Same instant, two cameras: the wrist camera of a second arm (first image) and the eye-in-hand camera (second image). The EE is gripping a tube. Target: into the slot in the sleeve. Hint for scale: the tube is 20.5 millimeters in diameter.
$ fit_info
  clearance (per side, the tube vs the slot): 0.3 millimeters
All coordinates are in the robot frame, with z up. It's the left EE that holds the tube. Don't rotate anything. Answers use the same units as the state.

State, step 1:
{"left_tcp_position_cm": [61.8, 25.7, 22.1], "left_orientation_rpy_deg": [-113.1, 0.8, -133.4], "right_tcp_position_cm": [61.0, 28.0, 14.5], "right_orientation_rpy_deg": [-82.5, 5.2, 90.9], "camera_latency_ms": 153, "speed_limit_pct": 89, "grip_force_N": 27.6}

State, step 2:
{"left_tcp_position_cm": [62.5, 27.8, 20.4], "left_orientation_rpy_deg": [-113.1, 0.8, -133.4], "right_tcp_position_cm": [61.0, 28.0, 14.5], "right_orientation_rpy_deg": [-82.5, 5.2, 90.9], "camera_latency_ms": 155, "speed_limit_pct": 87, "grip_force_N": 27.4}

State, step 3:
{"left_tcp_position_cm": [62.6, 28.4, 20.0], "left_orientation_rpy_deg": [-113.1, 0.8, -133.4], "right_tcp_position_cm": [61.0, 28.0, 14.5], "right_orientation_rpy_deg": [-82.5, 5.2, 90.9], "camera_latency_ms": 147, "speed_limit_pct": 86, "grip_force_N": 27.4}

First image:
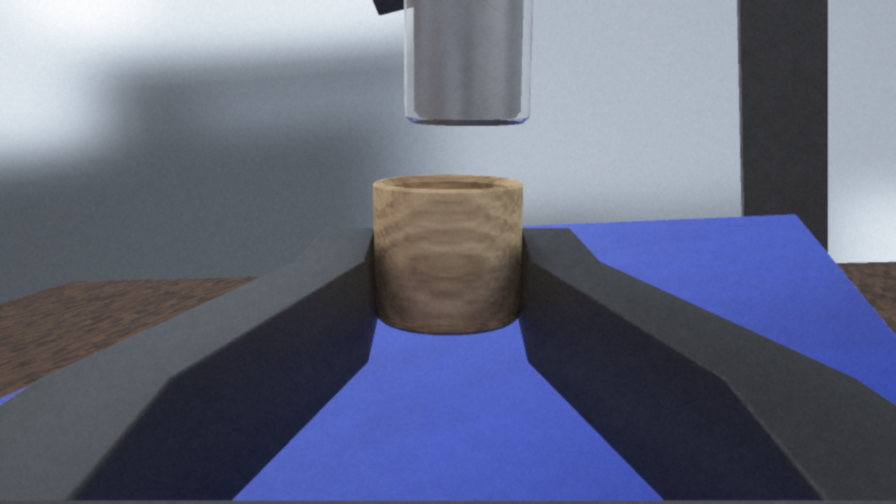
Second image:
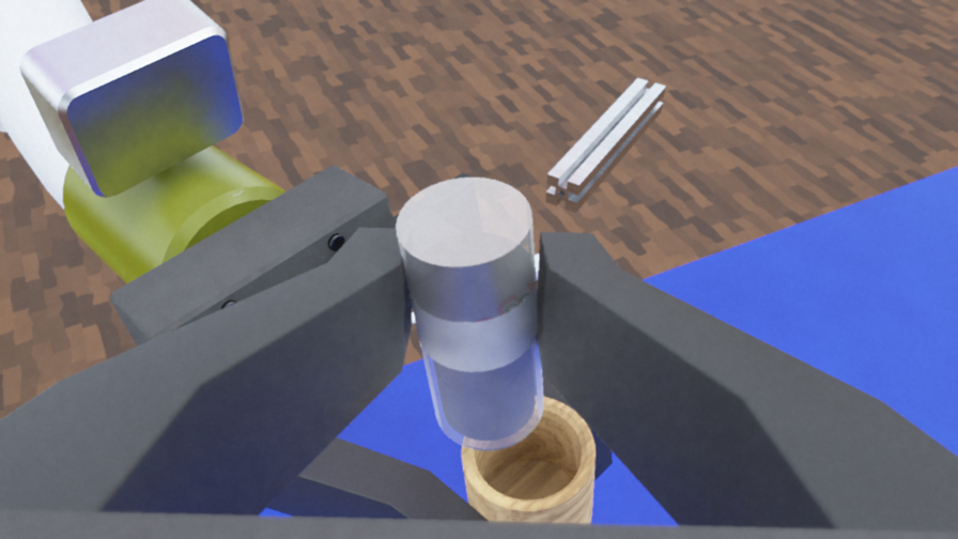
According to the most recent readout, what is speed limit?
86%
